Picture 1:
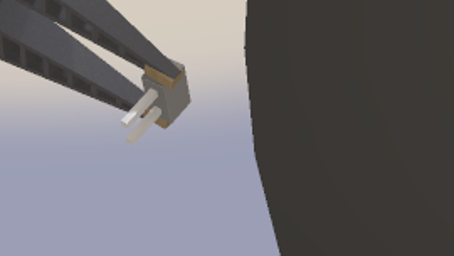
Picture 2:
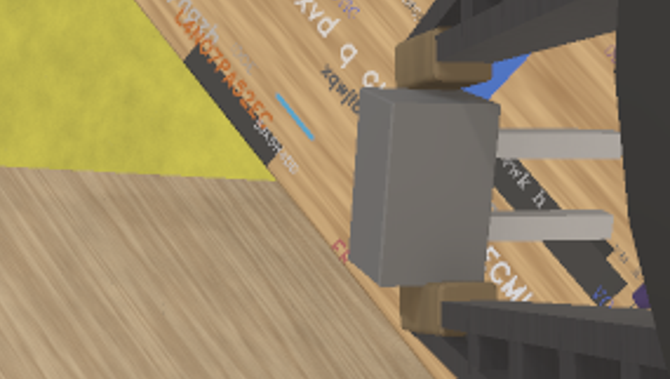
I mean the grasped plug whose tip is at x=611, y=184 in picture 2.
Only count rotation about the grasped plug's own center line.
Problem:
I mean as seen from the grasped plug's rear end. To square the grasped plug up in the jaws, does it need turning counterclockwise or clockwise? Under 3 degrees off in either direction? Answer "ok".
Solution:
counterclockwise
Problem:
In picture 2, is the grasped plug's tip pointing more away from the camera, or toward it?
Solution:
away
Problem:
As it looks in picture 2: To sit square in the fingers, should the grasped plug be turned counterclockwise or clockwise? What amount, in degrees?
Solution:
counterclockwise, 15.4 degrees
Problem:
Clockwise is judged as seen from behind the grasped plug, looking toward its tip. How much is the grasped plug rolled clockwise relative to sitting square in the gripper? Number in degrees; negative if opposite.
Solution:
15.4
